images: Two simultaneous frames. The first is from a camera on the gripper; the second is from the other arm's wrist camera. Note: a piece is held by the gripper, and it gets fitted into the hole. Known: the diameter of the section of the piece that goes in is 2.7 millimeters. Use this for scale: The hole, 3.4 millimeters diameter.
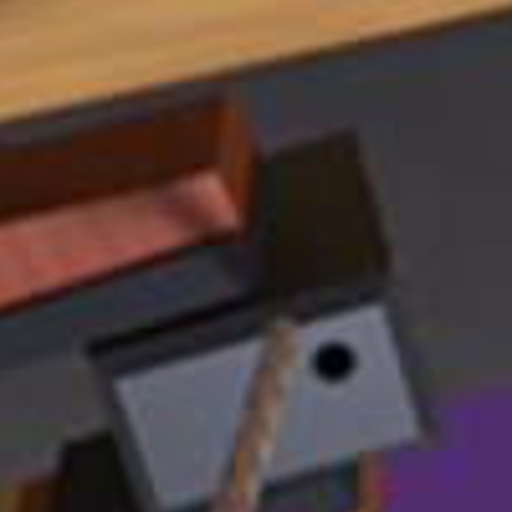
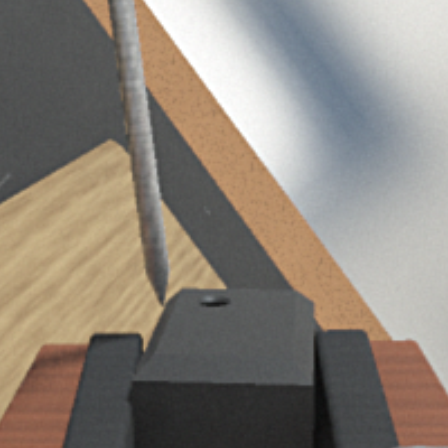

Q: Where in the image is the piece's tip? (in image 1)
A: (286, 318)
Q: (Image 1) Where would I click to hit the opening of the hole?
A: (334, 362)
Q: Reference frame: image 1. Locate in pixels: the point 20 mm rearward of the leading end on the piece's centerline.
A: (259, 414)
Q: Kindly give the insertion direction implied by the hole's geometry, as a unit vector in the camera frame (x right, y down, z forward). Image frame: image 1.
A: [-0.02, -0.42, 0.91]
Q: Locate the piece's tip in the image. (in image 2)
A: (162, 305)
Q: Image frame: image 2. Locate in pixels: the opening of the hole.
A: (213, 301)
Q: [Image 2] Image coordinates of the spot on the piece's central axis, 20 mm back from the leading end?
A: (139, 136)
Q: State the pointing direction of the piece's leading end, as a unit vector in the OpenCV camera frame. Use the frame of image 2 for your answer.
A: [0.12, 0.97, 0.23]
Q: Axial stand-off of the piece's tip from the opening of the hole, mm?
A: 0 mm
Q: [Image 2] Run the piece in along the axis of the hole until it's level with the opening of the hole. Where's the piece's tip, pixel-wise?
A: (162, 307)
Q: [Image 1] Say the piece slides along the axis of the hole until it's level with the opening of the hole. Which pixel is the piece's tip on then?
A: (286, 317)
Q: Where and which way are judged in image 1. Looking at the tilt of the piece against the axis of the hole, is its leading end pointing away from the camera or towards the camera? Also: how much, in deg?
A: 5° away
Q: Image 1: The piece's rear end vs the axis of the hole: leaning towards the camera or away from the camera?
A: towards
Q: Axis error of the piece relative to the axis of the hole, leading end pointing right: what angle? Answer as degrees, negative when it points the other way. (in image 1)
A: +10
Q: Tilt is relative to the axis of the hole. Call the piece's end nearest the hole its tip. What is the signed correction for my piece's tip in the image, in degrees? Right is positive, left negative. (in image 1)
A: -10°
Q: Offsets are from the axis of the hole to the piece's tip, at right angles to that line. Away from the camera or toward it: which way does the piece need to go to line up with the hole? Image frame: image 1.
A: away
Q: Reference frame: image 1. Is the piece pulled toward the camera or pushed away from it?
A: pulled
